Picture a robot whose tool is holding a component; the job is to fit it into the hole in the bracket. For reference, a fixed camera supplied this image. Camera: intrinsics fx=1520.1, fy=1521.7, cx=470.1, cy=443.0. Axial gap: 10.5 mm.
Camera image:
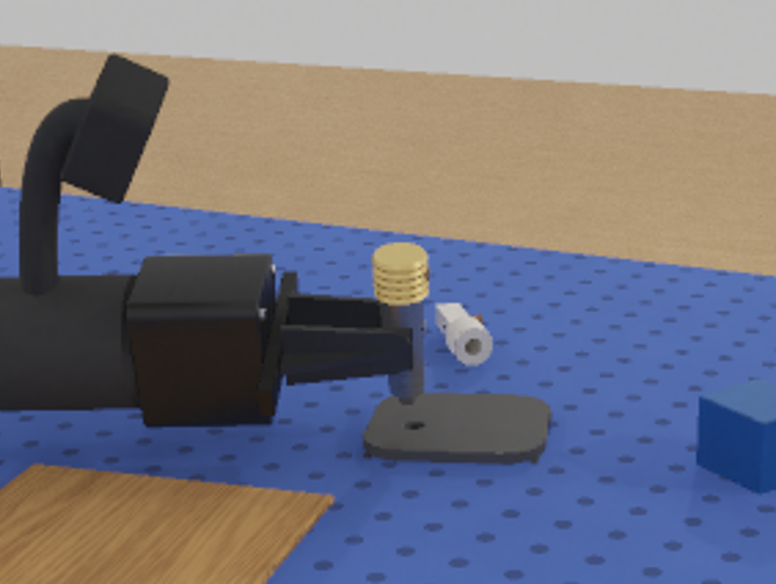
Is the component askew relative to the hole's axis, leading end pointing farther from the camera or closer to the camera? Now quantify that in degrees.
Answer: 10.9° farther
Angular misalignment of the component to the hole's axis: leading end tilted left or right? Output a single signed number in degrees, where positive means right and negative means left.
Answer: 0.6
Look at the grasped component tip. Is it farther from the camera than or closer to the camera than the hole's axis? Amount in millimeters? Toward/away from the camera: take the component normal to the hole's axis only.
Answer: Can't tell exactly from this view: somewhere between 6.0 mm closer and 7.0 mm farther. A closer look or another angle would help.
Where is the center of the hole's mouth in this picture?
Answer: (414, 425)
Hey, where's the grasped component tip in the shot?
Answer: (407, 400)
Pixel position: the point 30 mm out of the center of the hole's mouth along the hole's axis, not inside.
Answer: (411, 354)
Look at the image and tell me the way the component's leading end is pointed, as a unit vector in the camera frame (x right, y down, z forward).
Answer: [0.02, 0.83, 0.56]
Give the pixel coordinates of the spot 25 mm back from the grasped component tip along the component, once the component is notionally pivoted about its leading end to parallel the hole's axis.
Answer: (405, 341)
